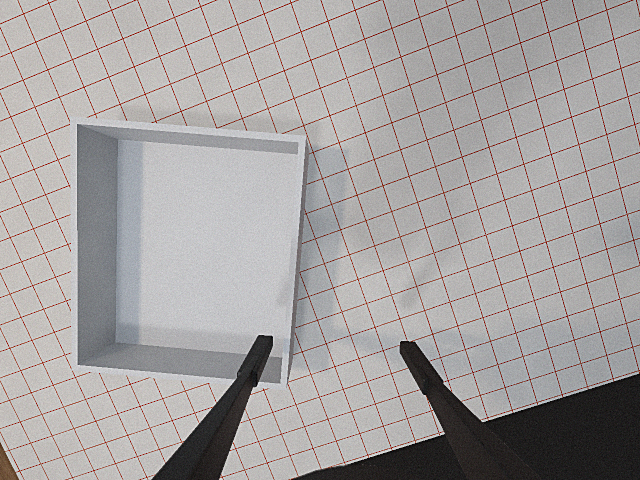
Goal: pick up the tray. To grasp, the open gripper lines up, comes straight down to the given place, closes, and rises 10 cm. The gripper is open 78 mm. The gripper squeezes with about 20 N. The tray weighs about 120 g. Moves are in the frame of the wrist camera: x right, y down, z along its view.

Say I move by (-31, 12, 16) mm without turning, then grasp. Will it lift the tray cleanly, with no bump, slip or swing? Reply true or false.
true

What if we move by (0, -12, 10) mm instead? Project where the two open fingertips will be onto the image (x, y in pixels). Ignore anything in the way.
(276, 317) and (394, 322)

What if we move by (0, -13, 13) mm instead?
(276, 314) and (393, 318)

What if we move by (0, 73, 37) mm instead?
(282, 416) and (383, 421)
